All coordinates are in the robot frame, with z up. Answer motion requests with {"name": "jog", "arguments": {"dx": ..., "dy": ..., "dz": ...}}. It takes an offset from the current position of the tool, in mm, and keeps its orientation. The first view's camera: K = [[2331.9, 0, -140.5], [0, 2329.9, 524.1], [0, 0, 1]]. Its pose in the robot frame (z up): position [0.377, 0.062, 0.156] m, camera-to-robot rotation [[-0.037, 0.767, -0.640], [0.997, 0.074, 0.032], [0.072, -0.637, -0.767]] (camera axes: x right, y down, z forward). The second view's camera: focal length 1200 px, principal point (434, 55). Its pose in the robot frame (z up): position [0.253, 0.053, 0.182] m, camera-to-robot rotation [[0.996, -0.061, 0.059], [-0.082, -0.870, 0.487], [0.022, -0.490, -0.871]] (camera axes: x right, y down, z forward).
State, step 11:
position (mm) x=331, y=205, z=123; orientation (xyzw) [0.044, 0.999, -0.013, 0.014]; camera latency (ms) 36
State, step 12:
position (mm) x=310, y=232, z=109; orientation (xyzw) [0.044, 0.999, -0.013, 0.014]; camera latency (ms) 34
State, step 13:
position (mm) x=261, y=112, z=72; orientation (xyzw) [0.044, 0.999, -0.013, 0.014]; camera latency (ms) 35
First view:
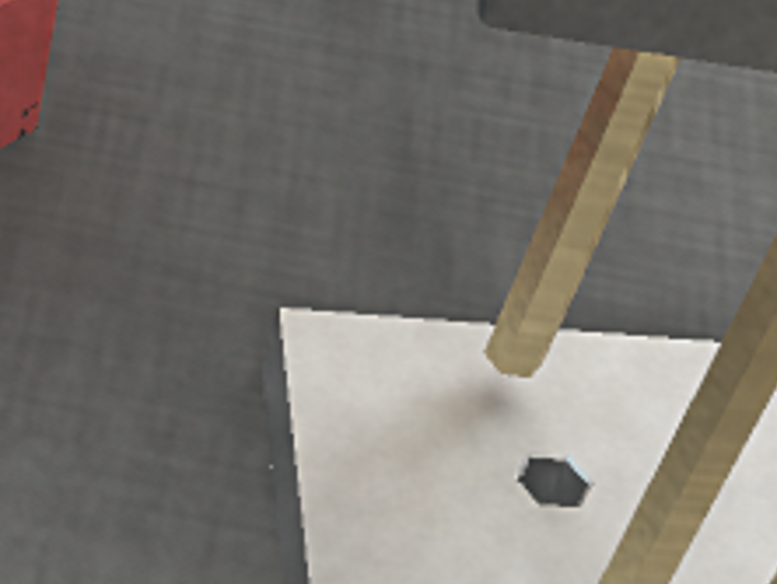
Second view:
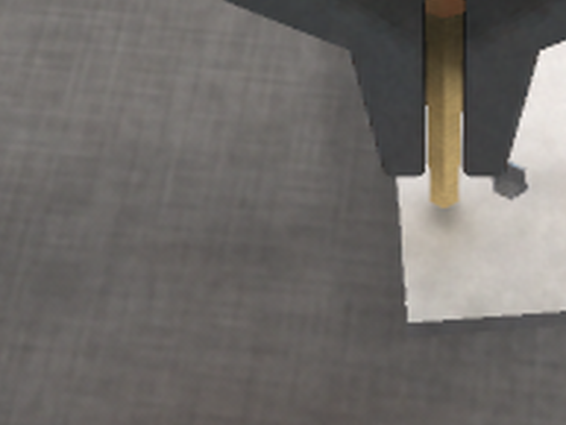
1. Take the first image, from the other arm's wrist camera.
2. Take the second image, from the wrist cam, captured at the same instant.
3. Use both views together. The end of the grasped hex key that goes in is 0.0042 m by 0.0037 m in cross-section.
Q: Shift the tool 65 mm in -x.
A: {"name": "jog", "arguments": {"dx": -65, "dy": 0, "dz": 0}}
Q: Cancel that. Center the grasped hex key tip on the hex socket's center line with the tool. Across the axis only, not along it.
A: {"name": "jog", "arguments": {"dx": 9, "dy": 2, "dz": 0}}
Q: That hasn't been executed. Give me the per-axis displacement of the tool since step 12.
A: x=-49, y=-120, z=-37
